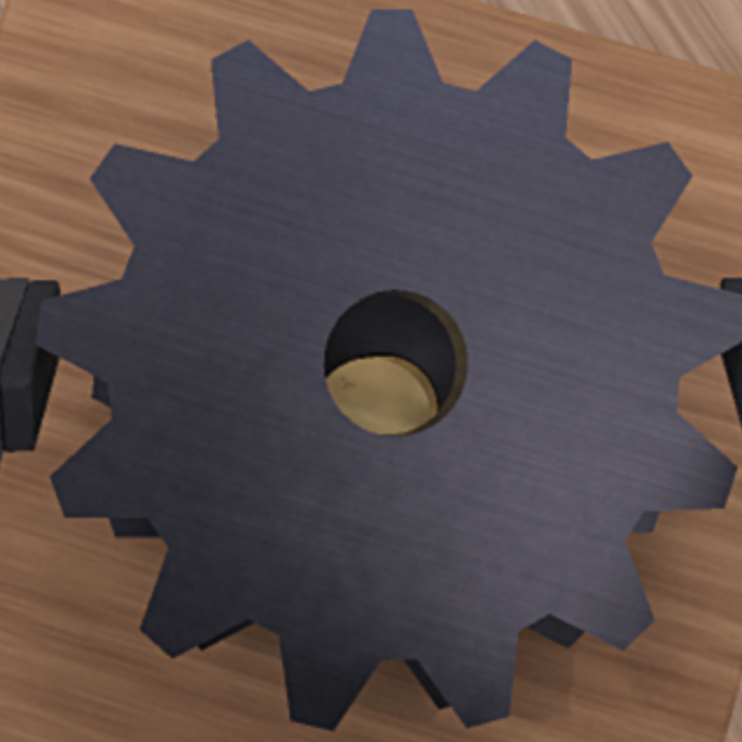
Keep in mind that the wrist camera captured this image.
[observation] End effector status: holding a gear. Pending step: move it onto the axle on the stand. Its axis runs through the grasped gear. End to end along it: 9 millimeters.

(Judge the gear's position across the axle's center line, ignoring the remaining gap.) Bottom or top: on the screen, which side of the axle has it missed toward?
top
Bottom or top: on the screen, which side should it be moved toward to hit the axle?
bottom
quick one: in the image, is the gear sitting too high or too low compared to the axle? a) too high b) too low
a
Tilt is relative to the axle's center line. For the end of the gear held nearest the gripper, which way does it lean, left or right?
right
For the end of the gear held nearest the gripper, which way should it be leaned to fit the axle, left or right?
left
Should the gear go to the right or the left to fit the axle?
It should go to the left.
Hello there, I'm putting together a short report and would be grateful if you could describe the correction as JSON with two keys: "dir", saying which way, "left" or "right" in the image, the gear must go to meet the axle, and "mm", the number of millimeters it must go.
{"dir": "left", "mm": 1.7}
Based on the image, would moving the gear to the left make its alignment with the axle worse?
No
